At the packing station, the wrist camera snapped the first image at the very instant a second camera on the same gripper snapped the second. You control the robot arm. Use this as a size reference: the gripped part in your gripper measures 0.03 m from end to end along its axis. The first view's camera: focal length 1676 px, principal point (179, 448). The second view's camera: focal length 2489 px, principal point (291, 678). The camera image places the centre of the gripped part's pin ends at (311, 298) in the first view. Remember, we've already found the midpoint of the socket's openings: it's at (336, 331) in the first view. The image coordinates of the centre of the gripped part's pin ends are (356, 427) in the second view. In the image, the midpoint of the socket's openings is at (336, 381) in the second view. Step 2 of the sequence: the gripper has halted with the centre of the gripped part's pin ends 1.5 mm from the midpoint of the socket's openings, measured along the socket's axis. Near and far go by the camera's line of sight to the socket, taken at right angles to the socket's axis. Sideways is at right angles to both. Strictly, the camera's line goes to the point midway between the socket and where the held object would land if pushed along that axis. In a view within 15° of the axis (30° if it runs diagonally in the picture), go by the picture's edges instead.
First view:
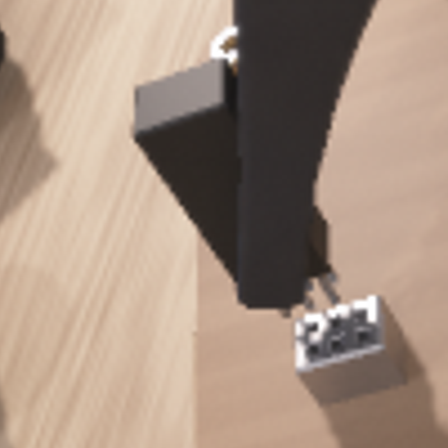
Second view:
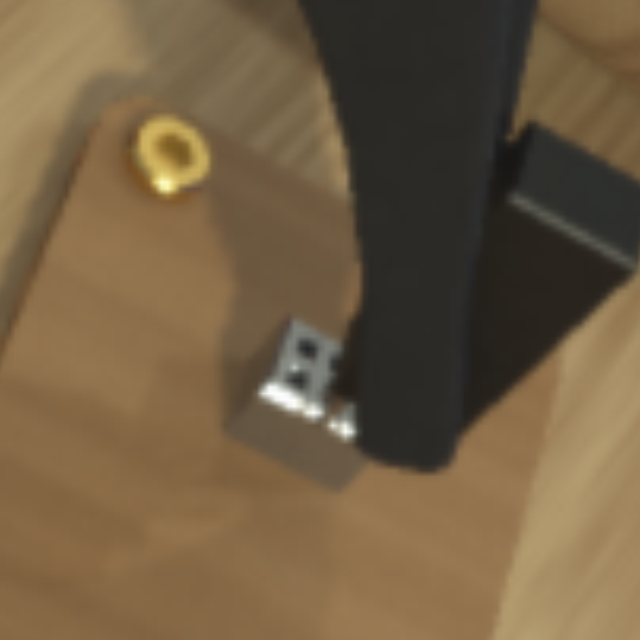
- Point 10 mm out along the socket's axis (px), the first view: (295, 271)
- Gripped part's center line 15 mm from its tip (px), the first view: (248, 202)

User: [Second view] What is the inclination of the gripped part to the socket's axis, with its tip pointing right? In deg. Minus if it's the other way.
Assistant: 0
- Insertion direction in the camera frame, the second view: [-0.43, 0.37, 0.83]
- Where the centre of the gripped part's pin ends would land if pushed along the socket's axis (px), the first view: (317, 306)

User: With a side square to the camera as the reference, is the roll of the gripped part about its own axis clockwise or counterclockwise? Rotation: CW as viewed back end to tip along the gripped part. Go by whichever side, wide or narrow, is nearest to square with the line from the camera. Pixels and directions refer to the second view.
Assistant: Counterclockwise
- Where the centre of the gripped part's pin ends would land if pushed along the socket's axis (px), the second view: (346, 437)

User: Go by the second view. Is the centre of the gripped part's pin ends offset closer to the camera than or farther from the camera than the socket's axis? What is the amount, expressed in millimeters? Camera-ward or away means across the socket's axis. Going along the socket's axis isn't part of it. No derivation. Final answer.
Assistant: 2.8 mm closer

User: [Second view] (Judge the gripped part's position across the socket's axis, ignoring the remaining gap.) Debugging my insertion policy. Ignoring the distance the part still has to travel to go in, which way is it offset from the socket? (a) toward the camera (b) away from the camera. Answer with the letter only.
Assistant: a
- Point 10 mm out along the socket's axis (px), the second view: (405, 307)
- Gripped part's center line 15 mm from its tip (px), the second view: (464, 317)

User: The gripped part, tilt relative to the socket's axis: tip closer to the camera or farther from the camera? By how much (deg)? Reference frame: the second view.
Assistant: 1° farther
